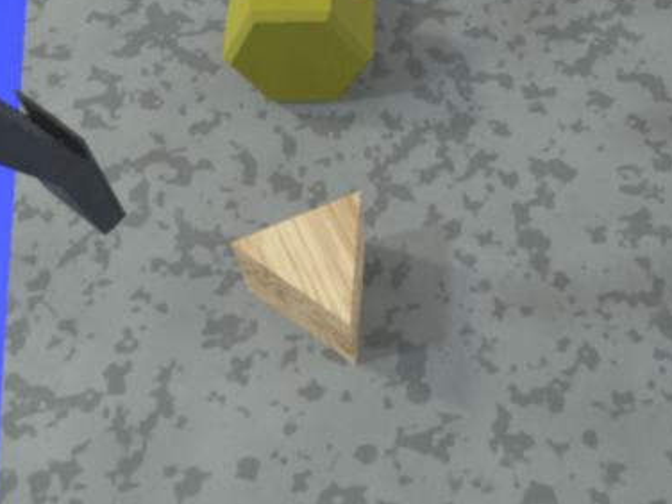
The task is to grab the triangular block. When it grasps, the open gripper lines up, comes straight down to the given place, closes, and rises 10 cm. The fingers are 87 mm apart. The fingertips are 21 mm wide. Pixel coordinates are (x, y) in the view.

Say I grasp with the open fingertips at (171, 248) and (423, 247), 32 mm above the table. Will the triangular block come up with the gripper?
Yes.
